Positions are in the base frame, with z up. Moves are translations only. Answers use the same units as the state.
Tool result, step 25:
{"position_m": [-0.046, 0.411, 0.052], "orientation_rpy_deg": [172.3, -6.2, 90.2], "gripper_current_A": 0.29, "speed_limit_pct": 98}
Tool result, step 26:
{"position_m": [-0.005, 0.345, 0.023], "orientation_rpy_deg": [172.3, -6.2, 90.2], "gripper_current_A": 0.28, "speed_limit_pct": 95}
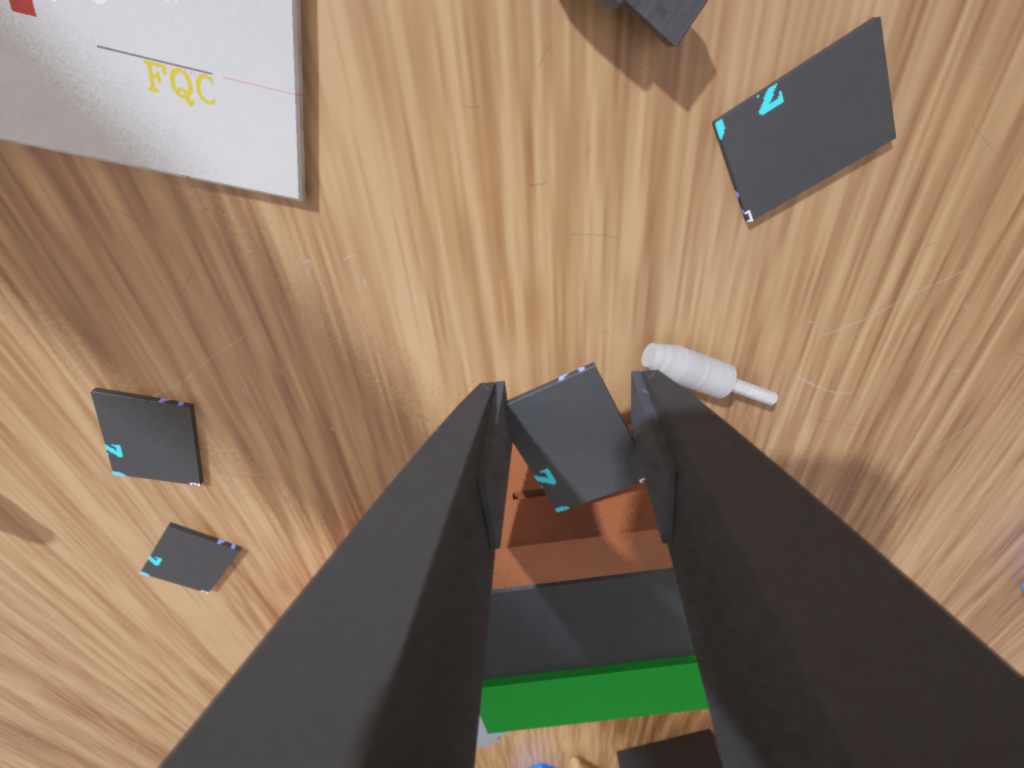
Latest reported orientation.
[172.3, -6.2, 90.2]
